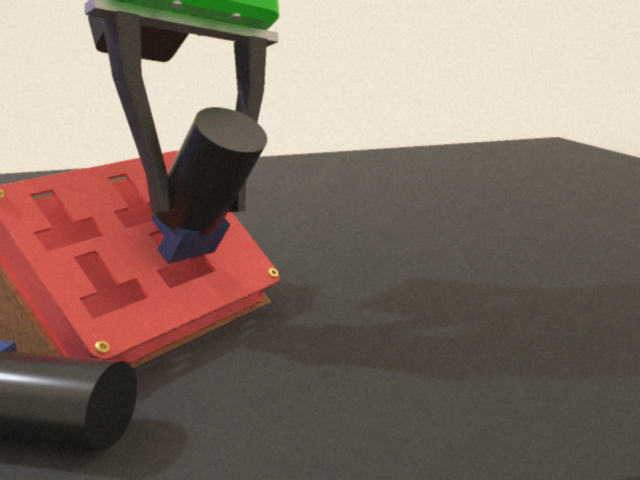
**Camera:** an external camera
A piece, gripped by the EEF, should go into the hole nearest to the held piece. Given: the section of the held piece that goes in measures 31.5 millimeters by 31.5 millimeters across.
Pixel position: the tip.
[175, 238]
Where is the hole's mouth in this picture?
[175, 255]
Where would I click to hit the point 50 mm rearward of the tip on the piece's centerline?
[211, 167]
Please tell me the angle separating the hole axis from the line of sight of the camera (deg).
46 degrees
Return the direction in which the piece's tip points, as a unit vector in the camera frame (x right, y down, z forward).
[-0.47, 0.69, 0.55]
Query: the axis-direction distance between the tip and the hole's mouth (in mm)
4.6 mm
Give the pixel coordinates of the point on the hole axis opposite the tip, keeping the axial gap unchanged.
[179, 249]
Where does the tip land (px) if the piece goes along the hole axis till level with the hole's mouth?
[171, 243]
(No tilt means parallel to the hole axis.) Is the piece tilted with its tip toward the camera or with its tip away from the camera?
It's tilted 4° with its tip toward the camera.
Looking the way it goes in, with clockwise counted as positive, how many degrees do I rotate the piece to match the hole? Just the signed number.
-5
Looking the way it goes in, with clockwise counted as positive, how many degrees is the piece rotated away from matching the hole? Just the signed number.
+5
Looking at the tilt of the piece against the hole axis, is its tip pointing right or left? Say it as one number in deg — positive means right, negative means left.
5
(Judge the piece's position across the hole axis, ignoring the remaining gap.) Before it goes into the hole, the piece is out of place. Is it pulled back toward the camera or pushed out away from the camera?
Pushed out
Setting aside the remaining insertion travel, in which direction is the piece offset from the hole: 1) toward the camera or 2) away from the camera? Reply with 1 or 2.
2
